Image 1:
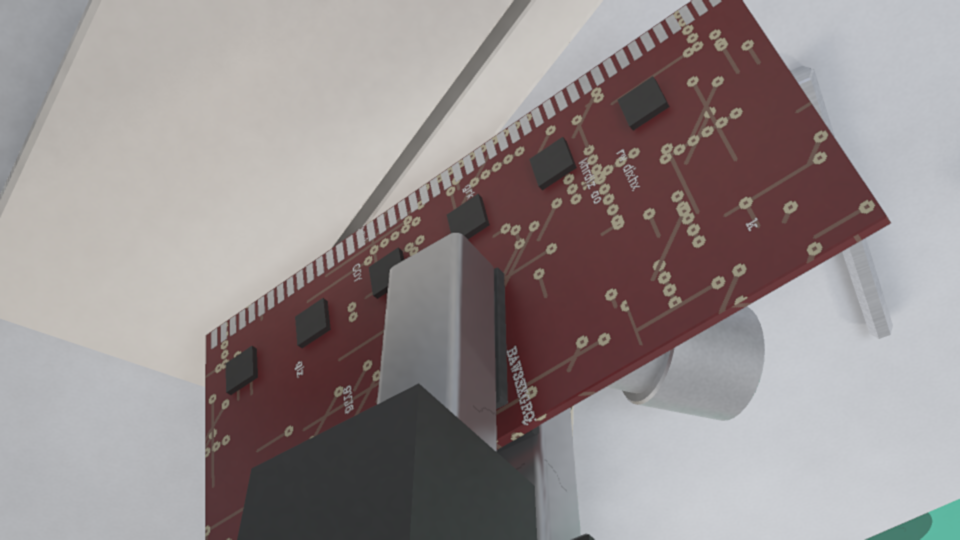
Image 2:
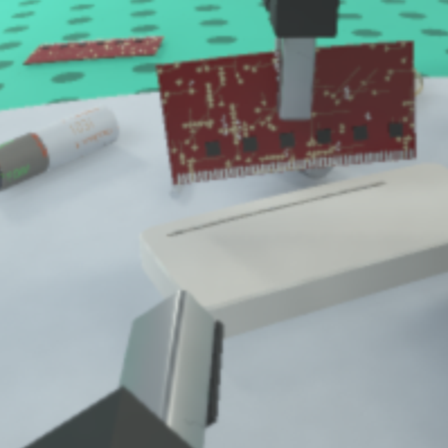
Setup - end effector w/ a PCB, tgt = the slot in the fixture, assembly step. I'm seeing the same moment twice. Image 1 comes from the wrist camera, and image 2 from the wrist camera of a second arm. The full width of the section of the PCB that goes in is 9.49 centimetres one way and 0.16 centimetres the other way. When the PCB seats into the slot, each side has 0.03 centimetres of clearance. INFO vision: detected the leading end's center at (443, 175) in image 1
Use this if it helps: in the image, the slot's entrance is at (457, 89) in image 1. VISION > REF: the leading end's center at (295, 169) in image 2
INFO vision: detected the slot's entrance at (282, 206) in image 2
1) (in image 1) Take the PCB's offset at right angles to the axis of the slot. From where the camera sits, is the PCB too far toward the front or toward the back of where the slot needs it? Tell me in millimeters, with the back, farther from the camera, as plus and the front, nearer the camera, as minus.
+5.0 mm
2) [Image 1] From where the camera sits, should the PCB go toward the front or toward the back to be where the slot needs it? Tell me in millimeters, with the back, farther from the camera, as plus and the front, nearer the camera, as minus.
-5.0 mm
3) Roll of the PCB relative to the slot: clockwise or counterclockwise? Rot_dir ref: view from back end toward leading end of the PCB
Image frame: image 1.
Clockwise
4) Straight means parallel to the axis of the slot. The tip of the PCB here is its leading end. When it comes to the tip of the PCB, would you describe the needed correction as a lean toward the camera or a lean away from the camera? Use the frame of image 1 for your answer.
Away
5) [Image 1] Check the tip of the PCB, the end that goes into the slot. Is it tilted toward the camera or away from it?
Toward the camera
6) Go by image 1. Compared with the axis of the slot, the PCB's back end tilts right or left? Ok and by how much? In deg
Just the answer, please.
Right, 6°
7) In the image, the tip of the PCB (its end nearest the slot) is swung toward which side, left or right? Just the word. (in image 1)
left
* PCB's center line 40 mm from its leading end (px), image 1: (495, 388)
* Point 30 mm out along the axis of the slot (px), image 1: (472, 216)
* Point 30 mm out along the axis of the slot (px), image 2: (282, 135)
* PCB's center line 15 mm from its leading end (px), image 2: (293, 133)
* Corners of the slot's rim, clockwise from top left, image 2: (171, 232), (379, 182), (382, 184), (173, 235)
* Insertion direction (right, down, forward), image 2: [0.01, 0.76, 0.65]
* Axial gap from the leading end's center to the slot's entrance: 14.2 mm
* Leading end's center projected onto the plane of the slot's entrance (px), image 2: (295, 202)
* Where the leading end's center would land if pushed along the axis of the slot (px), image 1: (439, 118)
